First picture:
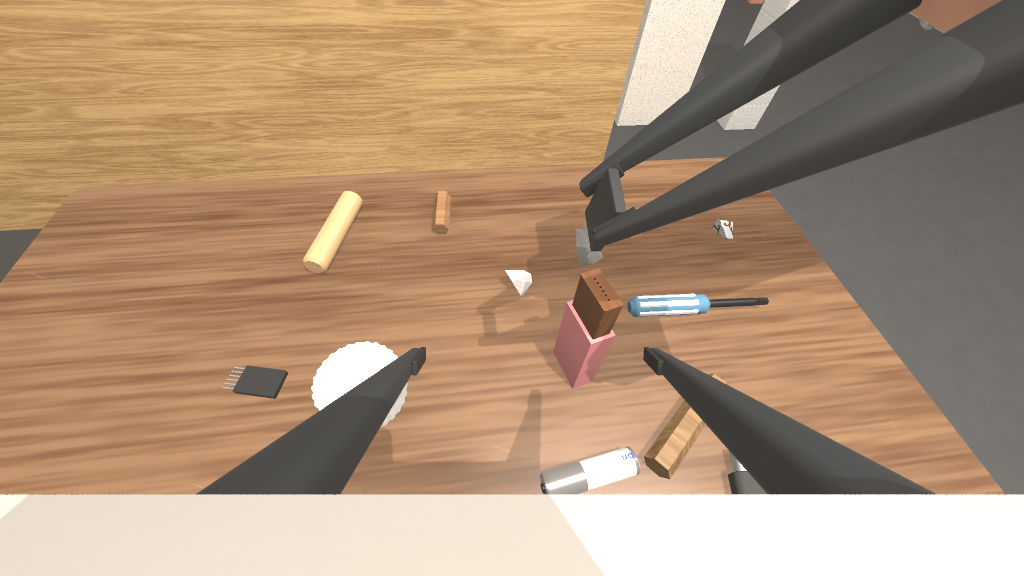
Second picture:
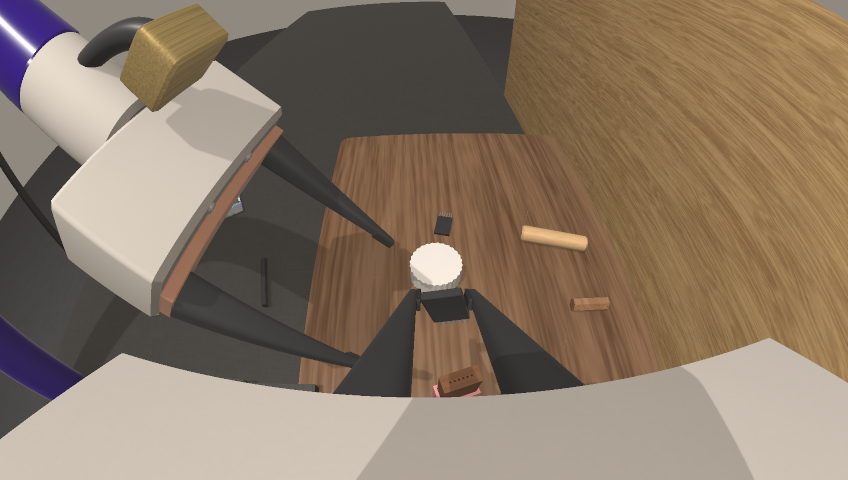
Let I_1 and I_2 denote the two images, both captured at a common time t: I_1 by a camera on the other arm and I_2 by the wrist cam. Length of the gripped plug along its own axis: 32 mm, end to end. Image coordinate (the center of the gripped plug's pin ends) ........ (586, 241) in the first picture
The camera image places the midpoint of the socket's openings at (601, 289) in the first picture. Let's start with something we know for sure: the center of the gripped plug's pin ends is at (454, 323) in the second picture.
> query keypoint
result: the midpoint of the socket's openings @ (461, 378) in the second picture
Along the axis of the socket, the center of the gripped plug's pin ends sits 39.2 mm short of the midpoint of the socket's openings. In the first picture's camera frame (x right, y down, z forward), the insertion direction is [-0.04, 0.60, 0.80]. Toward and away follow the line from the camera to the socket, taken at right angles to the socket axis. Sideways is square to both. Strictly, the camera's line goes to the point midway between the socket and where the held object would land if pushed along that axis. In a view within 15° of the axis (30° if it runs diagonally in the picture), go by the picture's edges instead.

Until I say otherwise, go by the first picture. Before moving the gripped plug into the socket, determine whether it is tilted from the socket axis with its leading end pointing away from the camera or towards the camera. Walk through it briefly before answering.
If it were straight, the gripped plug would be seen about 45° from end-on
It's seen about 34° from end-on
Its upper end leans 45 - 34 = 11° towards the camera, so its leading end points away from the camera
Final answer: Away
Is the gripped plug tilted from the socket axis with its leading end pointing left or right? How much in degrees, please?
Left, 9°
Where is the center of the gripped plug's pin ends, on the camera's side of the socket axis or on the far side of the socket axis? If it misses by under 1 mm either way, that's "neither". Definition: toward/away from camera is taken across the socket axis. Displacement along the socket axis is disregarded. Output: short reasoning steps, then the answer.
The first picture: leading end at (586, 241), socket at (601, 289)
The second picture: leading end at (454, 323), socket at (461, 378)
Let g be the gap along the axis, d the offset away from the first picture's camera, and s the offset to the right in the first picture
s ≈ -12.1 mm
In the first picture it looks 14.6 mm out along the axis: 0.63 g + 0.77 d + 0.04 s = 14.6
In the second picture it looks -11.9 mm across the axis (right is positive): 1.0 d - 0.06 s = -11.9
Solving: g = 39.4 mm, d = -12.6 mm
Final answer: Camera's side
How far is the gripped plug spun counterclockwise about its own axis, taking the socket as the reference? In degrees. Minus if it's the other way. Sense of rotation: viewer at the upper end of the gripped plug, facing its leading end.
-18
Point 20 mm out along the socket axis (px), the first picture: (612, 260)
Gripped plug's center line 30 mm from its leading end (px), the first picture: (615, 193)
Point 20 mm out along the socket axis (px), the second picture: (465, 368)
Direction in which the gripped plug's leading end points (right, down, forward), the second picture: [0.25, 0.57, 0.78]
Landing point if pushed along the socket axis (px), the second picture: (448, 352)
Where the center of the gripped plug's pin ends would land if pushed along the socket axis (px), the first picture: (569, 301)
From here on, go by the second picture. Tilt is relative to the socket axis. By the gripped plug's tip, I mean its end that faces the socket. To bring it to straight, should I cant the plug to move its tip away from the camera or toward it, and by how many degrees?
Tip toward the camera, 7°
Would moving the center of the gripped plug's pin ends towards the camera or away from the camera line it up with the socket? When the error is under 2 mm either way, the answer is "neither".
Towards
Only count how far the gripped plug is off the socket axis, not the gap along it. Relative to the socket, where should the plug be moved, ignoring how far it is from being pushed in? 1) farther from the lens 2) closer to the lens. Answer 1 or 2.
2
